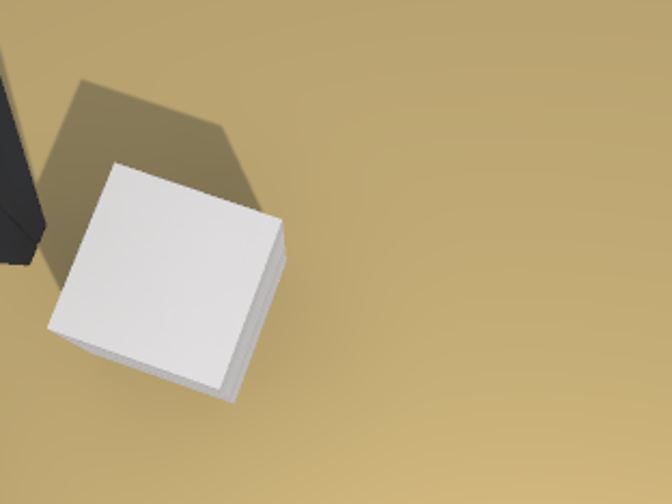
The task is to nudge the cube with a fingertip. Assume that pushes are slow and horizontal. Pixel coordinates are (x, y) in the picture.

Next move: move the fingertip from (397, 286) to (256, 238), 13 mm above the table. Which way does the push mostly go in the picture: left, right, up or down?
left

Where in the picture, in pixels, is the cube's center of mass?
(178, 291)

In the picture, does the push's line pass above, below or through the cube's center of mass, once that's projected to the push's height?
Above it

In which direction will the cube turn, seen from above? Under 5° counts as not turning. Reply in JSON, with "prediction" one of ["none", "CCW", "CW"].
{"prediction": "CCW"}
